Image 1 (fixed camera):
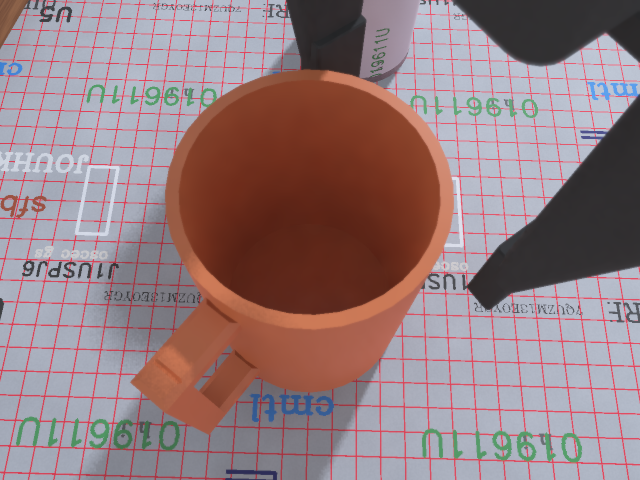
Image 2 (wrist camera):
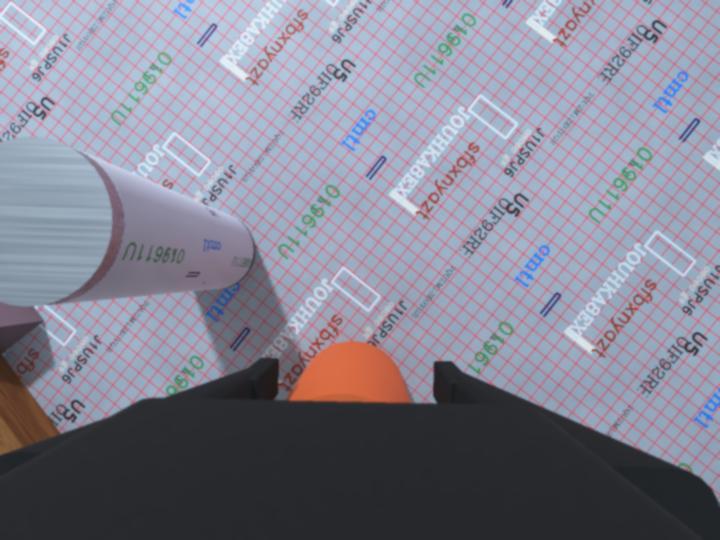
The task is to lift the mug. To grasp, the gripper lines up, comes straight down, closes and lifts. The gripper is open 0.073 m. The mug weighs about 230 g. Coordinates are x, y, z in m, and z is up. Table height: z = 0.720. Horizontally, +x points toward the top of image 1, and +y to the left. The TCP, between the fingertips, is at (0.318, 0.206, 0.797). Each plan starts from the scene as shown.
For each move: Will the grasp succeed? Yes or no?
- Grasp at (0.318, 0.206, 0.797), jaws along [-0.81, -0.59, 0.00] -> No
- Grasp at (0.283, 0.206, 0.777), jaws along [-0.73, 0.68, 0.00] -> No
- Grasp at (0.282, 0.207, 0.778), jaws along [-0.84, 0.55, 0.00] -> No
